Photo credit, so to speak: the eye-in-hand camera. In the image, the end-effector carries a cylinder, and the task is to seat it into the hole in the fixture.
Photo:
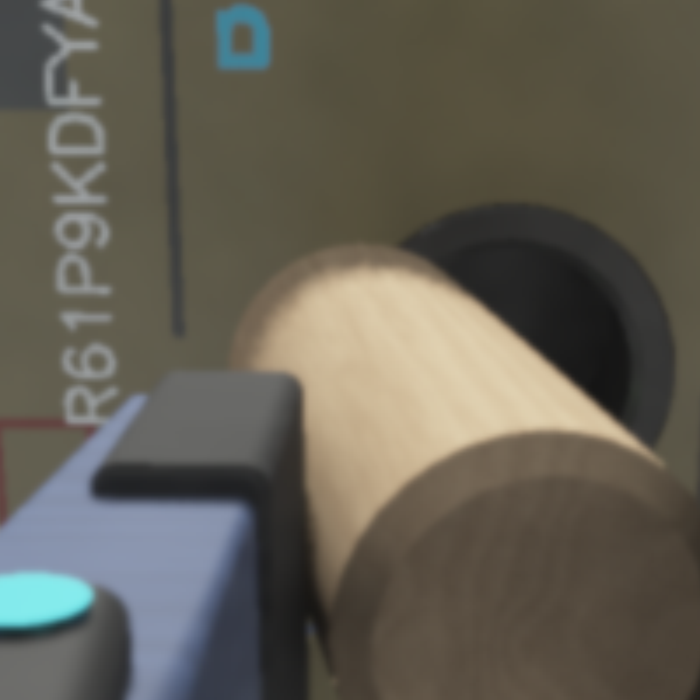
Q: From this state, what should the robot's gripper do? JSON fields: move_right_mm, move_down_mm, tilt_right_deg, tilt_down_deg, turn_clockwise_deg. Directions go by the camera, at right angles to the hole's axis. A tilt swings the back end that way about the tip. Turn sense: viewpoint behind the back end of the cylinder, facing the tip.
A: {"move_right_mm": 13.3, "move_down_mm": 7.1, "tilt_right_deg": -12, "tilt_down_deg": -1, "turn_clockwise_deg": 0}
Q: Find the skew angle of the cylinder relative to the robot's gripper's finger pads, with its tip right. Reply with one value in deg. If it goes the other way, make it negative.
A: -12
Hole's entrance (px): (508, 375)
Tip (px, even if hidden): (355, 370)
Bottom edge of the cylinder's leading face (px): (356, 473)
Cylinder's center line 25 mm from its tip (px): (413, 454)
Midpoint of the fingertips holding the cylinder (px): (499, 562)
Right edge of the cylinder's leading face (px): (460, 366)
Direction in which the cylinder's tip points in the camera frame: [-0.18, -0.34, 0.92]
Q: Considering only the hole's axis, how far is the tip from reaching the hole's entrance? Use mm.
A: Can't tell exactly when looking along the axis: probably 17 to 36 mm. A side view would settle it.
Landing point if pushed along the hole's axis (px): (372, 302)
